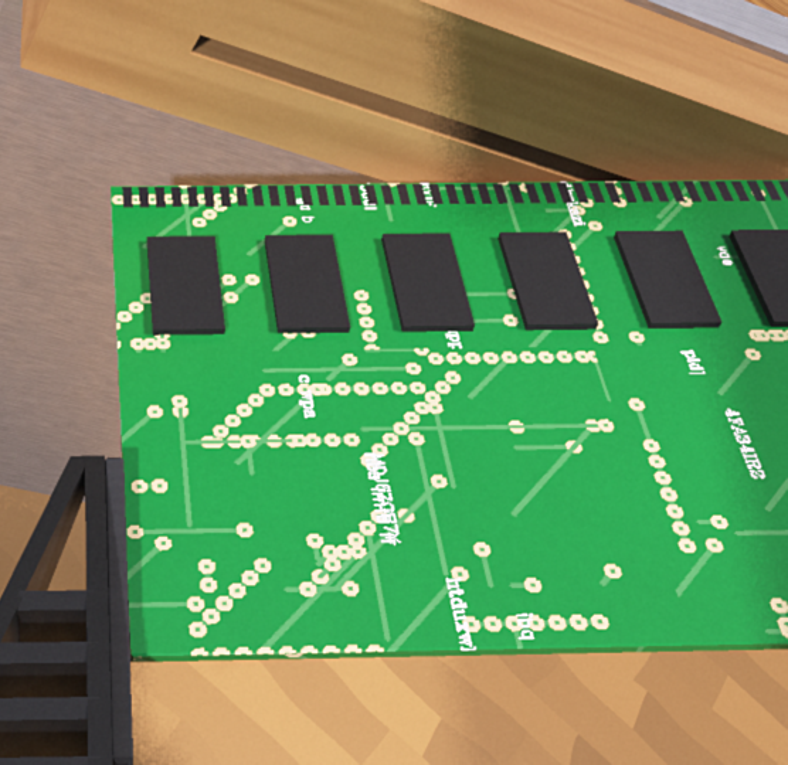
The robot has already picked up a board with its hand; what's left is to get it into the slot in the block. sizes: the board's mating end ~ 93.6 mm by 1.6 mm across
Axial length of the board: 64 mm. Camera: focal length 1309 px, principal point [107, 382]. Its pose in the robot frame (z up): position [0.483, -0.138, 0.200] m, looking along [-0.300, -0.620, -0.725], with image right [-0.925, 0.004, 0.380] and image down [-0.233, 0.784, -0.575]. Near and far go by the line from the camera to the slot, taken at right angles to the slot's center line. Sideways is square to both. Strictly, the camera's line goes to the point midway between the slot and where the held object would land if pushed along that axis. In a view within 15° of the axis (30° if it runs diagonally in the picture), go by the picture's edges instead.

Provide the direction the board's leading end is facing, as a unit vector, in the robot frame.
[0.02, -1.00, -0.02]
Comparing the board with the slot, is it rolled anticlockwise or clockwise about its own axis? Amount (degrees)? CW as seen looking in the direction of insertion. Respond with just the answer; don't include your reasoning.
22° anticlockwise
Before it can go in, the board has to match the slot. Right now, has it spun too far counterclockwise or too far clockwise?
counterclockwise
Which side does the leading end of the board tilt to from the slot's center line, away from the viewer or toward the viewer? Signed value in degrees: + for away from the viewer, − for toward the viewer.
+1
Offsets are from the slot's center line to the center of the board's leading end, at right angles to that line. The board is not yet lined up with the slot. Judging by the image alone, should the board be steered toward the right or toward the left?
Toward the right
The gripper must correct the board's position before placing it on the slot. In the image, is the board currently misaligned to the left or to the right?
To the left
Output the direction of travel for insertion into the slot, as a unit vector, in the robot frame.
[0.02, -1.00, 0.00]
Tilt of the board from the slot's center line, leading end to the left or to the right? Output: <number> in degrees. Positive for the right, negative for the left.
-1
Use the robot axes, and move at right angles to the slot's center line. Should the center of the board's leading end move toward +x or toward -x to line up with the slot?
-x
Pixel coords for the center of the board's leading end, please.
[485, 186]
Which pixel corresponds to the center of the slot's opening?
[539, 158]
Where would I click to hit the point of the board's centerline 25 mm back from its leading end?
[531, 337]
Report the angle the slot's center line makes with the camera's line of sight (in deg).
46
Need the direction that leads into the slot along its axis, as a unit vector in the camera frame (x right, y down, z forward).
[-0.02, -0.79, 0.62]
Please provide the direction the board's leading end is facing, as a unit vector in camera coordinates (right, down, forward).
[-0.03, -0.78, 0.63]
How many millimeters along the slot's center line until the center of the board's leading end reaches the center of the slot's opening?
2.3 mm
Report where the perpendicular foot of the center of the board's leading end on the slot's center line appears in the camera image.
[543, 171]
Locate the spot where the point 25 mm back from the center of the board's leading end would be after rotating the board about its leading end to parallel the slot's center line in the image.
[528, 340]
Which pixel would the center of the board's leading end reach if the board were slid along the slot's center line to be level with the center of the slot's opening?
[481, 173]
